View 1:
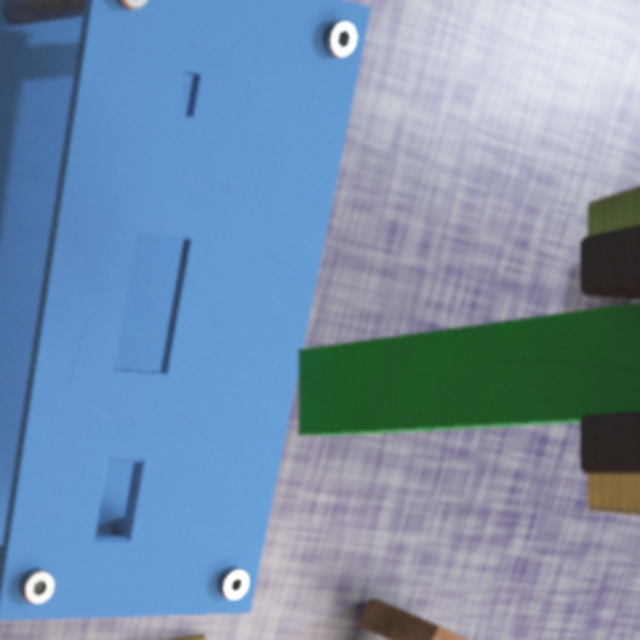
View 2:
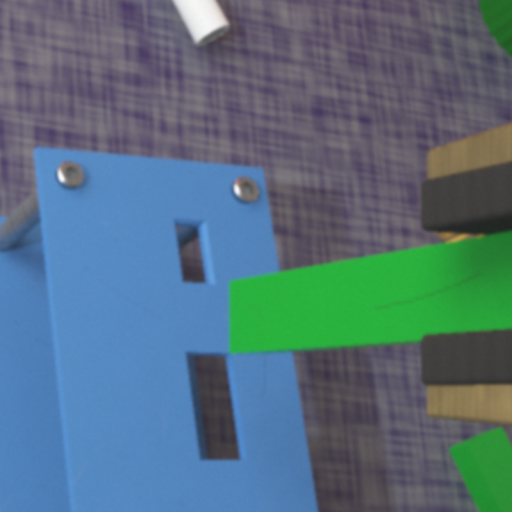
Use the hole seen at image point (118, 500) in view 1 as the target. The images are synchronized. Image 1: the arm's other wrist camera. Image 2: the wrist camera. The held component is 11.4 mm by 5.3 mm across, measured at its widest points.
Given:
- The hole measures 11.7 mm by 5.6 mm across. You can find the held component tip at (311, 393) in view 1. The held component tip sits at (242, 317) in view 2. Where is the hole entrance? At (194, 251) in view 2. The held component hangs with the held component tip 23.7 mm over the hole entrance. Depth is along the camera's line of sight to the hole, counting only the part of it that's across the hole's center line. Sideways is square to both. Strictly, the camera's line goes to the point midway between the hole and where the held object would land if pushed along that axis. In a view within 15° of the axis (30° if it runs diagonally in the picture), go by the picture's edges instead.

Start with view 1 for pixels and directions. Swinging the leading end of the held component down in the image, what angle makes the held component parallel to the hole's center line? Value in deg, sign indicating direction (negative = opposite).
-14.3

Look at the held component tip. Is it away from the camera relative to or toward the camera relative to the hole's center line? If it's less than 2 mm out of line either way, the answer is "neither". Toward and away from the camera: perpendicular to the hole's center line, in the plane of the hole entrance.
away

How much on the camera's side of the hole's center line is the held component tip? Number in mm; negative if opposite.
-5.2

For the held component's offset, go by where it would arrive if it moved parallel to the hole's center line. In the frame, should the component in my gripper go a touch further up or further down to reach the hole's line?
down

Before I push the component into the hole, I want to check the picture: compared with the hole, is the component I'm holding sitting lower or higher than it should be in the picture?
higher
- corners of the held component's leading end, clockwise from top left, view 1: (298, 353), (323, 354), (323, 432), (298, 432)
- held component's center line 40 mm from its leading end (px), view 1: (595, 366)
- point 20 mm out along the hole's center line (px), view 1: (203, 538)
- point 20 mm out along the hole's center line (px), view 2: (263, 206)
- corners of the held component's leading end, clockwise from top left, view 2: (229, 283), (254, 284), (254, 351), (229, 350)
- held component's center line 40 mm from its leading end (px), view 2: (446, 293)
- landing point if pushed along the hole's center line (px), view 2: (159, 360)
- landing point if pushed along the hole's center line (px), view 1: (199, 364)
